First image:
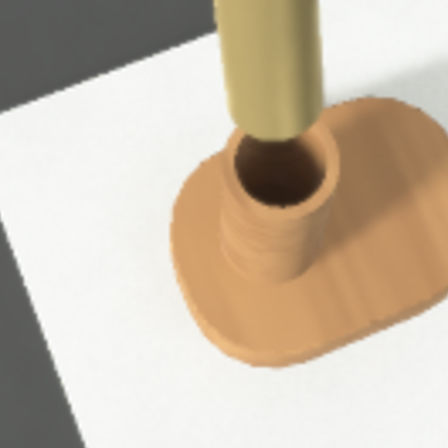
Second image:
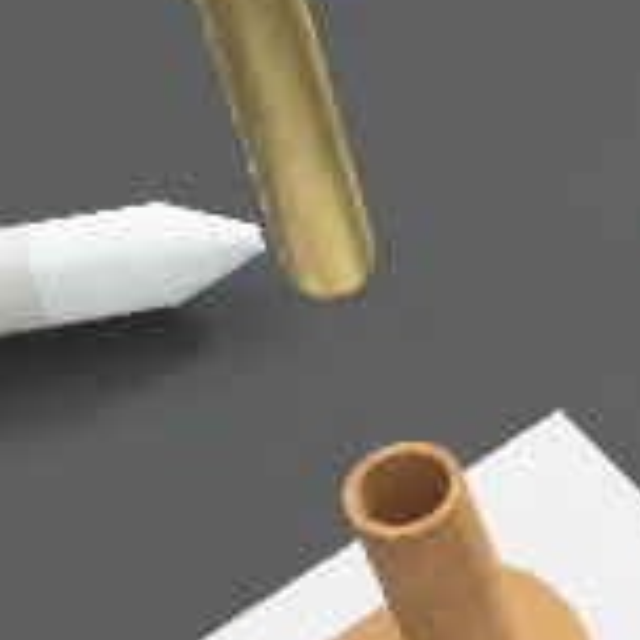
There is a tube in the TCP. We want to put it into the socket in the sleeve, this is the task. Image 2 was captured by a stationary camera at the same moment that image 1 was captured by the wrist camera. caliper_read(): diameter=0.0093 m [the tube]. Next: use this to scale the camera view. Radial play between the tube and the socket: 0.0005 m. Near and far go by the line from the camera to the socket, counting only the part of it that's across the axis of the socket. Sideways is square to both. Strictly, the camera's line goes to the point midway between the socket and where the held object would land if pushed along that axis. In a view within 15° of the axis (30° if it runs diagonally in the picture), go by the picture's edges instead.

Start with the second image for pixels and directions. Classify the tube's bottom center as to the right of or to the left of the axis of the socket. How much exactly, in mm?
Right, 2.2 mm

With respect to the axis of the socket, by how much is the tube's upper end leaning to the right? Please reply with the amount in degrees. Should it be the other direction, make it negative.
3

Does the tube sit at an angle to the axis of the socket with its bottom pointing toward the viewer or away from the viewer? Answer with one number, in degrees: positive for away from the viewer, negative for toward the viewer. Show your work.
If it were straight, the tube would be seen about 45° from end-on
It's seen about 28° from end-on
Its upper end leans 45 - 28 = 17° toward the viewer, so its bottom points away from the viewer
So: 17

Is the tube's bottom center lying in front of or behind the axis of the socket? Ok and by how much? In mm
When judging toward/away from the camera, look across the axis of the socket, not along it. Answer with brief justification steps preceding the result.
The second image: bottom at (328, 255), socket at (403, 488)
The first image: bottom at (275, 99), socket at (281, 162)
Let g be the gap along the axis, d the offset away from the second image's camera, and s the offset to the right in the second image
s ≈ 2.2 mm
In the second image it looks 24.5 mm out along the axis: 0.67 g + 0.74 d = 24.5
In the first image it looks 5.8 mm out along the axis: 0.28 g - 0.93 d - 0.25 s = 5.8
Solving: g = 33.1 mm, d = 3.1 mm
So: Behind, 3.1 mm

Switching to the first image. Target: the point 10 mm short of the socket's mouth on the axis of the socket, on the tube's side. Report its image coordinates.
(284, 136)

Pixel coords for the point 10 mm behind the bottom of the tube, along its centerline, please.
(269, 35)

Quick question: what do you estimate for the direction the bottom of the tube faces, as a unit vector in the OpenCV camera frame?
[0.04, 0.66, 0.75]

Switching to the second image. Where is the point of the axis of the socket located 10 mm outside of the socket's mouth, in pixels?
(378, 428)

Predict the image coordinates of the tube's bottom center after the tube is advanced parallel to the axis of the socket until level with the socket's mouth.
(414, 460)

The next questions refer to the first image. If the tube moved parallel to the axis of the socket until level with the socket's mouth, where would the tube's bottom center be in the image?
(264, 192)

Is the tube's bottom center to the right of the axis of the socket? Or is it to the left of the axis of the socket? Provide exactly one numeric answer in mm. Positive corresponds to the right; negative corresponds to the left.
-1.4

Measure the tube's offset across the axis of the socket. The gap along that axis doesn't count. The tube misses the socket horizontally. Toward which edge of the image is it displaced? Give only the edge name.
left
